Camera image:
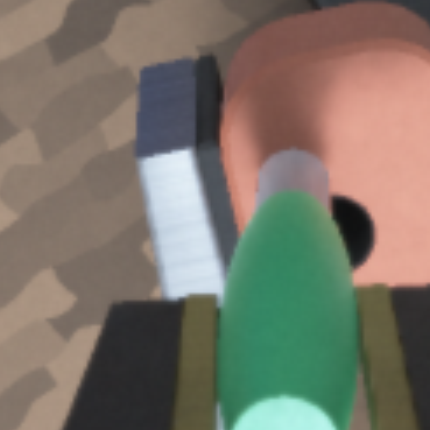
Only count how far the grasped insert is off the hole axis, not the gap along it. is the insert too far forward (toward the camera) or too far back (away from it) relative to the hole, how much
too far forward, 5.9 mm
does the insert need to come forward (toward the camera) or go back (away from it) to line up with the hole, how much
back, 5.9 mm
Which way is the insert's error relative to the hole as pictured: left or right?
Left
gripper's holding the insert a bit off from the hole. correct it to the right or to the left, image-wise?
to the right
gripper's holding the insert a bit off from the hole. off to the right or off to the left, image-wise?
to the left
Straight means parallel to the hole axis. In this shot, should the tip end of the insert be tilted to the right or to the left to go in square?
It should be tilted to the left.
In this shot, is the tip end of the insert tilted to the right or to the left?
It's tilted to the right.
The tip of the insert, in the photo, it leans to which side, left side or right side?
right
